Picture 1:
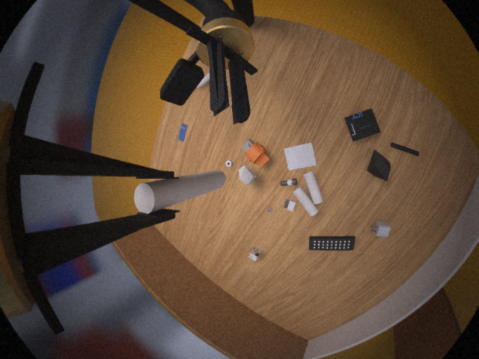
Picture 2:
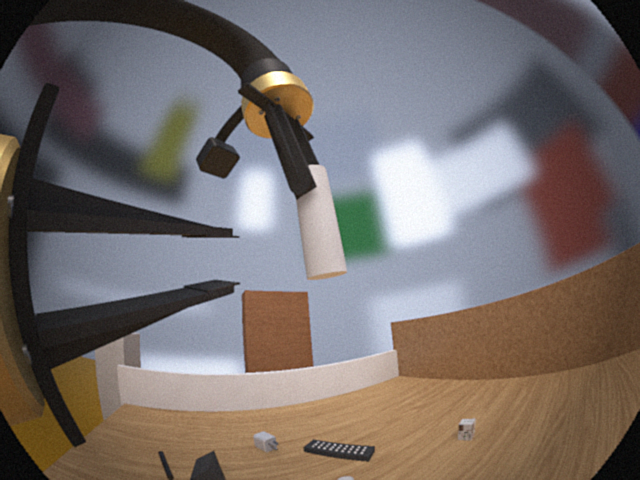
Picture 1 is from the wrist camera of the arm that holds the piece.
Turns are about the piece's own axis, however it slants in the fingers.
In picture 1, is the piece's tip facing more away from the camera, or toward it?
away
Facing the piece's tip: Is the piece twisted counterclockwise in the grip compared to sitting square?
no
